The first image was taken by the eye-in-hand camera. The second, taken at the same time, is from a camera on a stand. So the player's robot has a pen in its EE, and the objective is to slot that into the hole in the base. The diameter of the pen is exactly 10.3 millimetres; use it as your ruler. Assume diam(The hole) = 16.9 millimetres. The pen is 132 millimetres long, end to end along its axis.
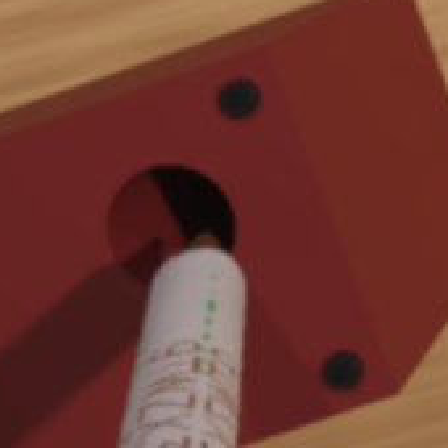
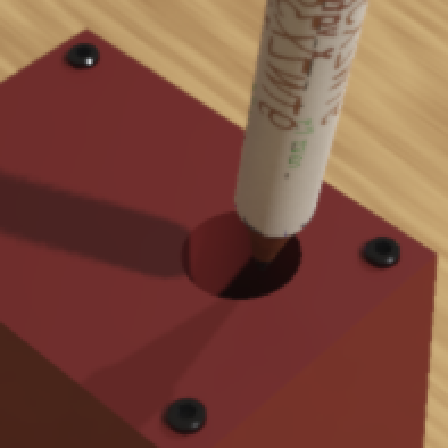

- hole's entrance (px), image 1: [171, 228]
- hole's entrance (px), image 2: [241, 254]
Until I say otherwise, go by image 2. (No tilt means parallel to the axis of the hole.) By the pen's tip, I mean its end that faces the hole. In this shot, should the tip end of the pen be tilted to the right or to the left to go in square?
It should be tilted to the right.
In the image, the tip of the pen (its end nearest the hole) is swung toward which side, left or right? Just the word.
left
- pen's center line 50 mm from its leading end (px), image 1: [184, 398]
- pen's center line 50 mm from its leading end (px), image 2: [299, 82]
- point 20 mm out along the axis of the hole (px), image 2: [237, 151]
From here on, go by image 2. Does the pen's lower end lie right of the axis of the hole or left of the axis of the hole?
right
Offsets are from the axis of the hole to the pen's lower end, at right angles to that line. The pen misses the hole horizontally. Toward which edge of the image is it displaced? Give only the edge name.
right
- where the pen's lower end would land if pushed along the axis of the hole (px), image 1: [214, 226]
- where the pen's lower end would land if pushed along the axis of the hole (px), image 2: [261, 280]
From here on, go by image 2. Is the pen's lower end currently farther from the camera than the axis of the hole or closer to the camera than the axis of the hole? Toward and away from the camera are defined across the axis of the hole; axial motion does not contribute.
closer
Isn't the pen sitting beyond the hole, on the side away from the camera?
No
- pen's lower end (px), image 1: [206, 232]
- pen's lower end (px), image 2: [261, 267]
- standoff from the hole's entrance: 3 mm
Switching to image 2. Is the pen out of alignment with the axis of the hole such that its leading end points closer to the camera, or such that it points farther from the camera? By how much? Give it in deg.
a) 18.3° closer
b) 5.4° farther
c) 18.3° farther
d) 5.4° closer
c
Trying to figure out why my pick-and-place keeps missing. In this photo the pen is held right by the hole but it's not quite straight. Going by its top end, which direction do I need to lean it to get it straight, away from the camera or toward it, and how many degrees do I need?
Away from the camera, 18.3°
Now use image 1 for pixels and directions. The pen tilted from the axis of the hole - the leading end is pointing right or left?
left
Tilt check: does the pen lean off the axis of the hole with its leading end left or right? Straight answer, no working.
left
